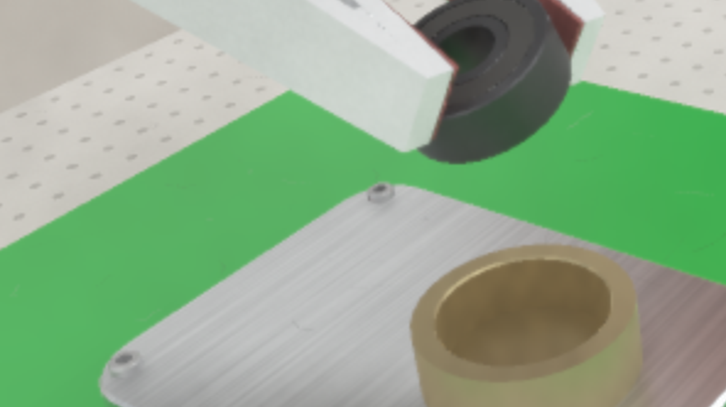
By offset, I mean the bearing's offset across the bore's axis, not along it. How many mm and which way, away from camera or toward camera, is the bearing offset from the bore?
5.8 mm away from the camera.
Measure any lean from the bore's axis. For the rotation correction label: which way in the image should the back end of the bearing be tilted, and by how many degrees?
Right, 16.6°
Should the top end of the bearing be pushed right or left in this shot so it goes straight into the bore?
Right.
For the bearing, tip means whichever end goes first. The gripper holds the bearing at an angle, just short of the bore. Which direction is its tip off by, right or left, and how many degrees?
Right, 16.6 degrees
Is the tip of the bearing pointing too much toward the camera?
No
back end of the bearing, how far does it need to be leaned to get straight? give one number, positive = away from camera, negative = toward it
+14.6°
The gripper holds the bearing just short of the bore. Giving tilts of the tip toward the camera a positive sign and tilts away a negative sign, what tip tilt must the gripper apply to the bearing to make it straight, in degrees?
+14.6°
